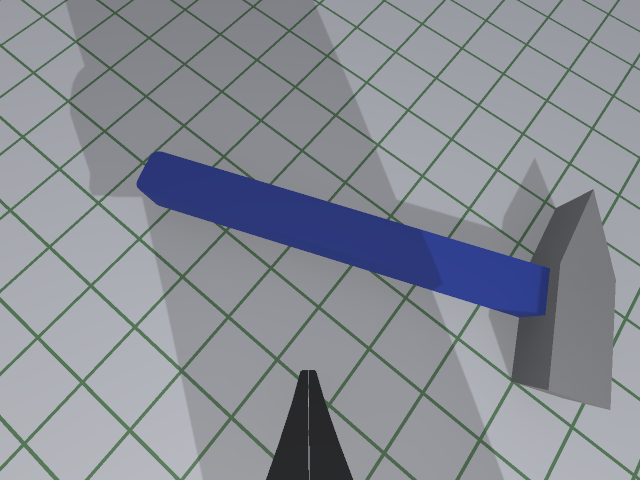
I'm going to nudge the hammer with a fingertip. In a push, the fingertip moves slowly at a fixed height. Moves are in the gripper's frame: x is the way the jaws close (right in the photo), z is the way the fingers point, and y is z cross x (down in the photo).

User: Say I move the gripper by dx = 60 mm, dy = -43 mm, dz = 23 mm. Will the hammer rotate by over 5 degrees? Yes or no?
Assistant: Yes

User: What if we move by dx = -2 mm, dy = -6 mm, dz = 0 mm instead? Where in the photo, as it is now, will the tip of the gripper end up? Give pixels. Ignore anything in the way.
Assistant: [301, 361]
